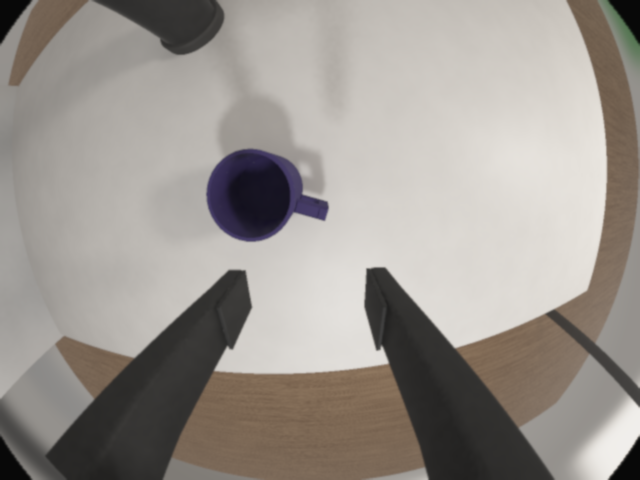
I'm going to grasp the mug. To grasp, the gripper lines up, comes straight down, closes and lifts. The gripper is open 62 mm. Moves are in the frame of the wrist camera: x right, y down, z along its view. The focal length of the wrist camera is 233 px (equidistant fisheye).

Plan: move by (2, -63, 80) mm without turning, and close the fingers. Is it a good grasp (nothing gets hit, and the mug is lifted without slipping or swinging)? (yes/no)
yes
